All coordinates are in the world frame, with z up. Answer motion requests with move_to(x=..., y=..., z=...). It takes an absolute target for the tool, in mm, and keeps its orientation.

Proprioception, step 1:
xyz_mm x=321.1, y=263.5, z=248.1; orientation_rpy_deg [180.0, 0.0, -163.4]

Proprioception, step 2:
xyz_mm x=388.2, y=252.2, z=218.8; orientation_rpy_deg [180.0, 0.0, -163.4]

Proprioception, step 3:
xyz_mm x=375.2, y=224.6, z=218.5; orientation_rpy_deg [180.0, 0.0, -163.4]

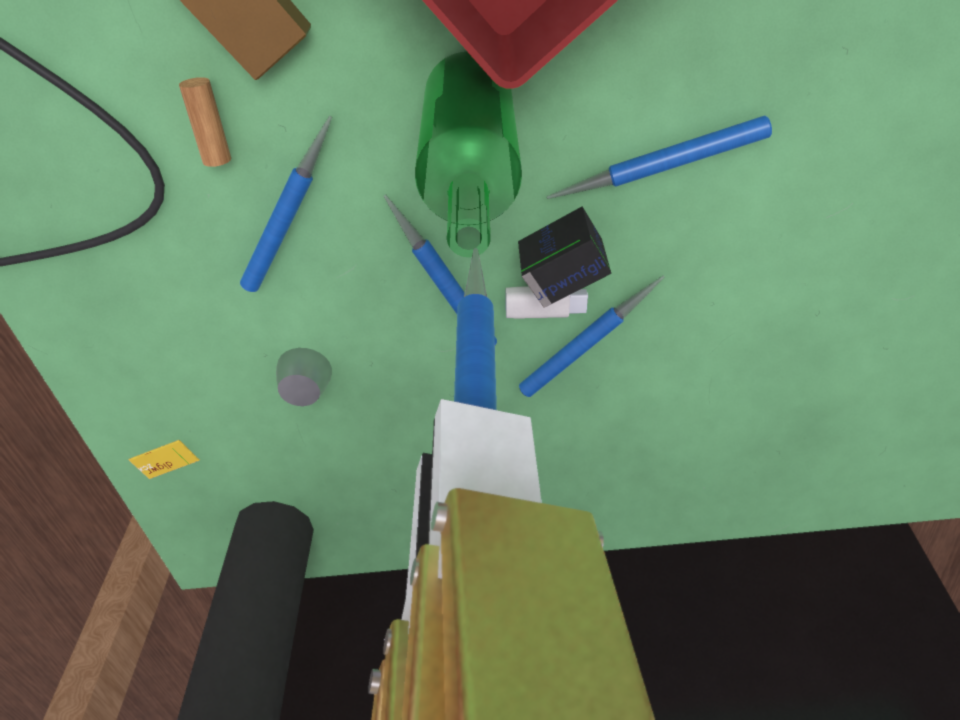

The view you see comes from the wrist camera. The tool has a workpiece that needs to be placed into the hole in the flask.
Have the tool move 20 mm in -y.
move_to(x=375.2, y=204.6, z=218.5)
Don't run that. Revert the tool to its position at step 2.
move_to(x=388.2, y=252.2, z=218.8)
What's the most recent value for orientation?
[180.0, 0.0, -163.4]
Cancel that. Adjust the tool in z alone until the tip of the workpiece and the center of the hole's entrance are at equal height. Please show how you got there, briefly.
Now at x=375.2, y=224.6, z=218.5
Move by x=0.0, y=0.0, z=-3.8
x: 375.2 + 0.0 = 375.2
y: 224.6 + 0.0 = 224.6
z: 218.5 - 3.8 = 214.7
Answer: move_to(x=375.2, y=224.6, z=214.7)
